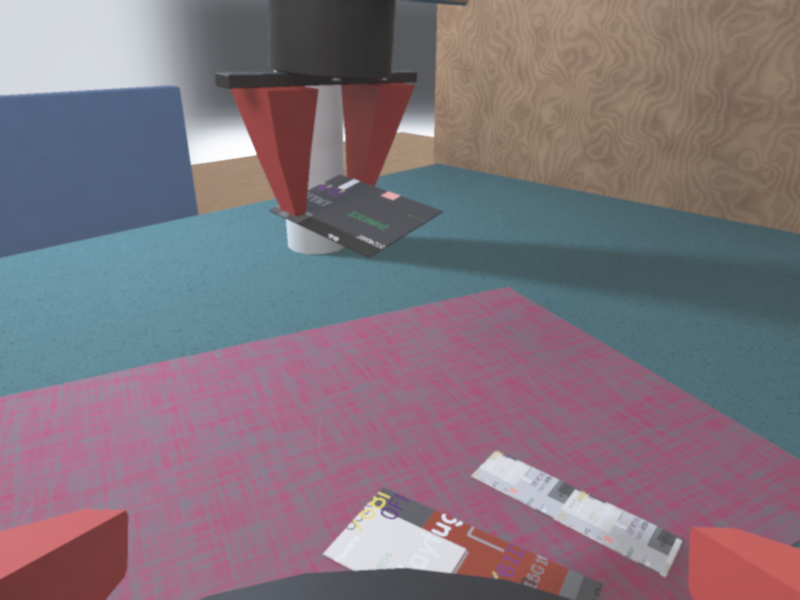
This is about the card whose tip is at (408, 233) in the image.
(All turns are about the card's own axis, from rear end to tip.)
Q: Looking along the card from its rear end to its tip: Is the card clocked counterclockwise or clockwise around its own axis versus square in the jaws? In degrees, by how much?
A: 16 degrees clockwise
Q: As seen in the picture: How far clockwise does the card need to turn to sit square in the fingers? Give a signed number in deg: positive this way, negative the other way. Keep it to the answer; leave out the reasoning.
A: 16
